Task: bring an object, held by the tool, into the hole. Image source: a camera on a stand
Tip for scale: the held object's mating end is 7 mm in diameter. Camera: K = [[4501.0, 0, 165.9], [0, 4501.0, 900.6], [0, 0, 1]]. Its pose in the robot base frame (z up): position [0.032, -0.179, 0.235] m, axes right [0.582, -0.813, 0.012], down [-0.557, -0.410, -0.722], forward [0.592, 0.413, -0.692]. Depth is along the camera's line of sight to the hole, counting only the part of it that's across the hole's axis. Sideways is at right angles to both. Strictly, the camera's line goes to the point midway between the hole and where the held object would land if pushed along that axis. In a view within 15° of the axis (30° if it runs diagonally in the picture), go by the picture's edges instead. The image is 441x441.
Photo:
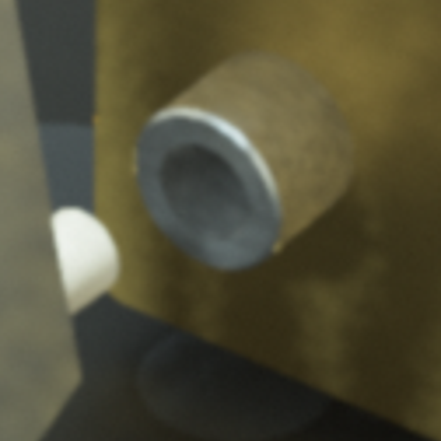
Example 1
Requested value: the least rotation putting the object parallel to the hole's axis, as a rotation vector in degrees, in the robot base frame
[0, 0, 3]
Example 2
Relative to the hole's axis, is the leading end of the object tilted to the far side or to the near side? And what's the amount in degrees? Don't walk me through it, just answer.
near side, 2 deg
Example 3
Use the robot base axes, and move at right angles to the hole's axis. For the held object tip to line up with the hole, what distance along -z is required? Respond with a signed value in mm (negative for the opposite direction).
0.0
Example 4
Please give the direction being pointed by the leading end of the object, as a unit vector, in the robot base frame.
[1.00, -0.06, 0.00]
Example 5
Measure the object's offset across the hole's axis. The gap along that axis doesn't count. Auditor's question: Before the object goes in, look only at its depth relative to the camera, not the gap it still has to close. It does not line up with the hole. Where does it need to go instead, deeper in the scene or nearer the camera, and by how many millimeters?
Nearer the camera, 2.0 mm
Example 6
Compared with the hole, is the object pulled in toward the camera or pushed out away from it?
Pushed out
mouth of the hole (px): (204, 192)
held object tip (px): (83, 250)
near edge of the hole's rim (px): (234, 169)
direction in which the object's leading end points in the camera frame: [0.63, -0.54, 0.57]
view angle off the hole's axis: 47 deg
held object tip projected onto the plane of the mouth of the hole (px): (172, 179)
